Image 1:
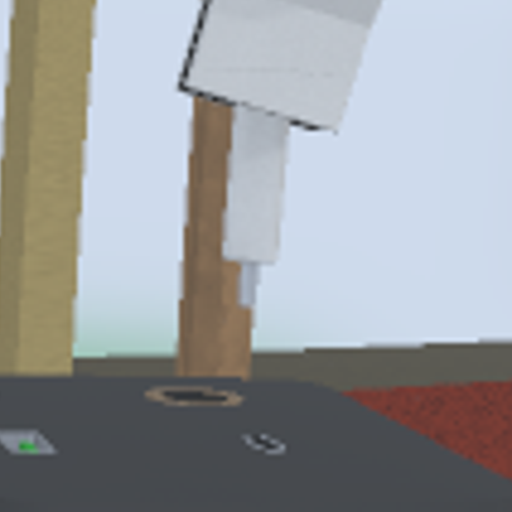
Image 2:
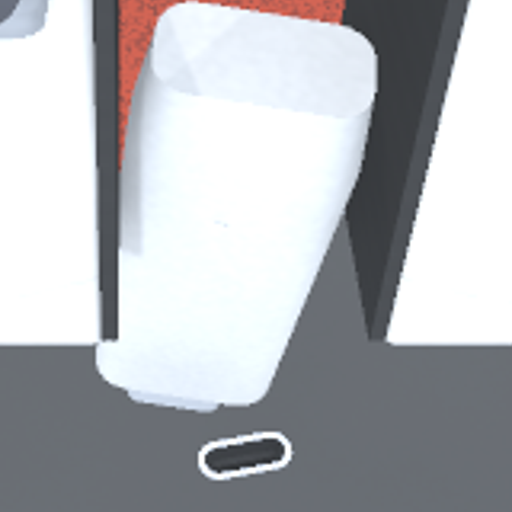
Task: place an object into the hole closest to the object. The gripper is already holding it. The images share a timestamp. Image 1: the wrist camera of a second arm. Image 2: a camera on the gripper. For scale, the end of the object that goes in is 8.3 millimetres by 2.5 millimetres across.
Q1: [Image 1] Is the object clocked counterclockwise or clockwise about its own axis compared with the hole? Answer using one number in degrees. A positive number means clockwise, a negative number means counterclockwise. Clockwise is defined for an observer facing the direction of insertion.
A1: +20
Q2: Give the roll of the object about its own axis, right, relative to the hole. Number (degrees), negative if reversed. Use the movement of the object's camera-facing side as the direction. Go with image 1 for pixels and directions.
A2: -20
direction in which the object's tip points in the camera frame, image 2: [-0.09, 0.49, 0.87]
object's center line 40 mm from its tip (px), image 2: (257, 85)
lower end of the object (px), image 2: (173, 395)
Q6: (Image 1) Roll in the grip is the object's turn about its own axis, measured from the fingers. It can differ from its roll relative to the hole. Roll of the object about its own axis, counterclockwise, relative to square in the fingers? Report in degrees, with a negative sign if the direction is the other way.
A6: -7
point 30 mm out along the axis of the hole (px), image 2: (292, 308)
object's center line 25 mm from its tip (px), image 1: (260, 136)
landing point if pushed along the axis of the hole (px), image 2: (158, 480)
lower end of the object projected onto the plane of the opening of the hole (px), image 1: (239, 430)
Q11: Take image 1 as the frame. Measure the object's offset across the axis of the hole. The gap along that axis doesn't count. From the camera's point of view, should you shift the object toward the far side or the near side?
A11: The near side
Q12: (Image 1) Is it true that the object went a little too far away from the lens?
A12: Yes
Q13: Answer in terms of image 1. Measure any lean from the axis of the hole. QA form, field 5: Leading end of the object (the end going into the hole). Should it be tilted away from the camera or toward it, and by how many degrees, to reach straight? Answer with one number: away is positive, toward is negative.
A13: -3°
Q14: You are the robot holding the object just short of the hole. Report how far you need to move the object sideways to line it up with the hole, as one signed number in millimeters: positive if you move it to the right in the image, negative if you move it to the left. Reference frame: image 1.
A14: +3.9 mm
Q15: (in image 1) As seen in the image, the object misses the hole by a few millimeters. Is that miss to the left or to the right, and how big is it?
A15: To the left, 3.9 mm
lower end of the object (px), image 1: (247, 302)
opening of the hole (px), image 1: (264, 443)
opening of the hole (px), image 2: (245, 455)
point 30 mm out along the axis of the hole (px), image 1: (277, 241)
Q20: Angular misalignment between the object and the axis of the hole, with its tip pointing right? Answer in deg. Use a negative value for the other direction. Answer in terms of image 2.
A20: -3
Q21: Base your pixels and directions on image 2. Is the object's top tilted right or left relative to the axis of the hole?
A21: right
